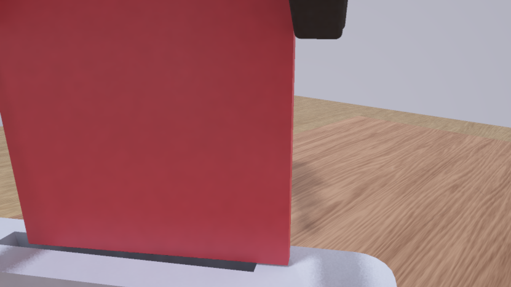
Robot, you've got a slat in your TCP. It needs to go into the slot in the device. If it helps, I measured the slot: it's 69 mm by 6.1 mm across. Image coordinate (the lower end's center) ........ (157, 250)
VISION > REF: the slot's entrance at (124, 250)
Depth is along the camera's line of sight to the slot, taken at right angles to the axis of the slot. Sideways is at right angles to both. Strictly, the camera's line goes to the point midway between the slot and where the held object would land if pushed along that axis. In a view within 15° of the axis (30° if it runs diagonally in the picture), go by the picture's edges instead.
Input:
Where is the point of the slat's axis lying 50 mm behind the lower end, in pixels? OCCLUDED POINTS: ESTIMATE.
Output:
(136, 40)
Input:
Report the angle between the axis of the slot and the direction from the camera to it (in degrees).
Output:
59°
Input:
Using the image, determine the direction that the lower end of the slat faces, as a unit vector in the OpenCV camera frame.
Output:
[-0.03, 0.96, 0.28]
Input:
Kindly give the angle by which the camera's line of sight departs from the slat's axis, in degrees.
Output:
60°
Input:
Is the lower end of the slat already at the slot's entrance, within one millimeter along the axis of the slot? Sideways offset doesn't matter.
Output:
yes
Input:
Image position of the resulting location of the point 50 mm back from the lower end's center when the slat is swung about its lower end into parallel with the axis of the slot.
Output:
(128, 39)
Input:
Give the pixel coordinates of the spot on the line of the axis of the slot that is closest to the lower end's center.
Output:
(123, 248)
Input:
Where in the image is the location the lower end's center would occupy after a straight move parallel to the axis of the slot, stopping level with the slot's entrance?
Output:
(157, 251)
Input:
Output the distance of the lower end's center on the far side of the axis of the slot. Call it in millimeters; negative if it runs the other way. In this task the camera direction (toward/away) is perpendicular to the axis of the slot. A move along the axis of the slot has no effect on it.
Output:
-4.5
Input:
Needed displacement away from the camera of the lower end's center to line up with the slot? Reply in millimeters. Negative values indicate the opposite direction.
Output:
4.5
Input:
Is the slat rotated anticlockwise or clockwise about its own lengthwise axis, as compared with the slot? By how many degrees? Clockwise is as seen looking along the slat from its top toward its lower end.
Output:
anticlockwise, 2°
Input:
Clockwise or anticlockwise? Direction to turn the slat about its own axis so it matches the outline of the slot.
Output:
clockwise
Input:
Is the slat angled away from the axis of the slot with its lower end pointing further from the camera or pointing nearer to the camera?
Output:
nearer
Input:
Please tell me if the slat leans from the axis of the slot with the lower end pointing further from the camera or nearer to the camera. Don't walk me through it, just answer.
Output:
nearer
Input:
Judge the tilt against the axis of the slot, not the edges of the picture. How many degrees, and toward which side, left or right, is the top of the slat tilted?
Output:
2 degrees, right
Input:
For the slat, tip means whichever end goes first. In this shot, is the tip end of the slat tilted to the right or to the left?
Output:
It's tilted to the left.
